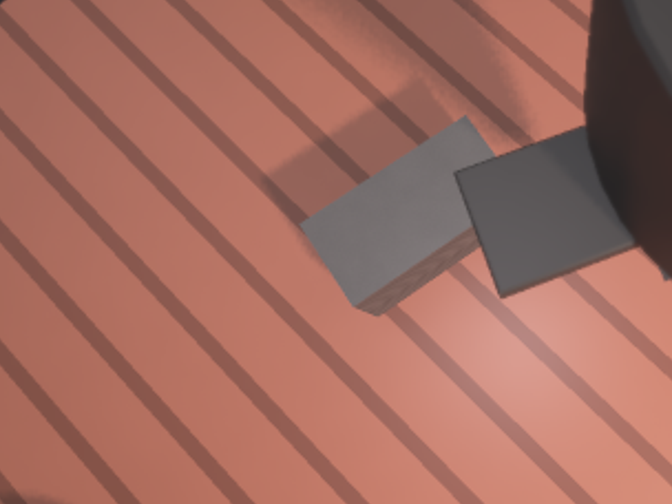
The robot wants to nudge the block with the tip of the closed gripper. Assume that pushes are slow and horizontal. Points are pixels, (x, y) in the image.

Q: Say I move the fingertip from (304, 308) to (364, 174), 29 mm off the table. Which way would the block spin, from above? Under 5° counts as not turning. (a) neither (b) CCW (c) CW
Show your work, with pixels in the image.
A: In the image, it goes mostly up.
The center of mass is at (420, 219). Projected to the push's height, it's at (416, 214).
The push's line passes left of the center of mass.
Pushing up, left of the center of mass, turns it clockwise.
Answer: c
